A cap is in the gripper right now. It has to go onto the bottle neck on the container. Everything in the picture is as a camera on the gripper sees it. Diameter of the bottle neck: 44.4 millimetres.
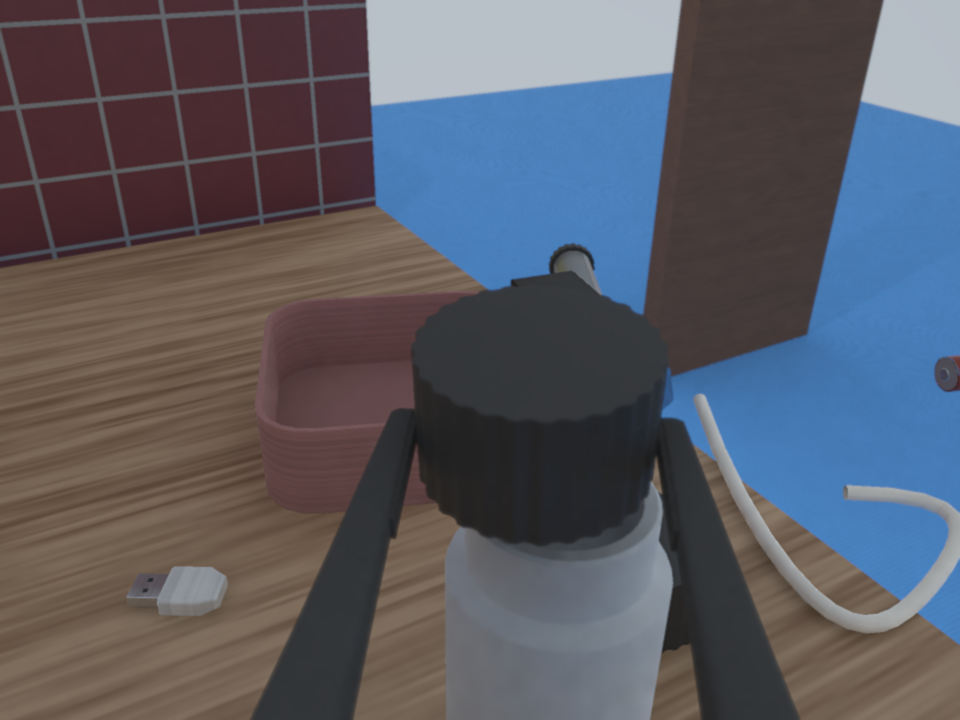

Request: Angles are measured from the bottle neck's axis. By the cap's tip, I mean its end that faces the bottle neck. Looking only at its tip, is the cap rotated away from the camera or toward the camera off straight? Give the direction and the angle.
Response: Away from the camera, 4°
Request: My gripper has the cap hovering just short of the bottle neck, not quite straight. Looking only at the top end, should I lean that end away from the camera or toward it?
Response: Away from the camera.
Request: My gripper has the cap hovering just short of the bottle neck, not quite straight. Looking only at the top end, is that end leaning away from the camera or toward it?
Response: Toward the camera.
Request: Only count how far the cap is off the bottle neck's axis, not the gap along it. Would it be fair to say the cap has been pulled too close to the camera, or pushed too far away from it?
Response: pulled
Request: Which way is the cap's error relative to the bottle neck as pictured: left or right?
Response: Left
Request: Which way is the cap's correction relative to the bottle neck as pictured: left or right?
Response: Right
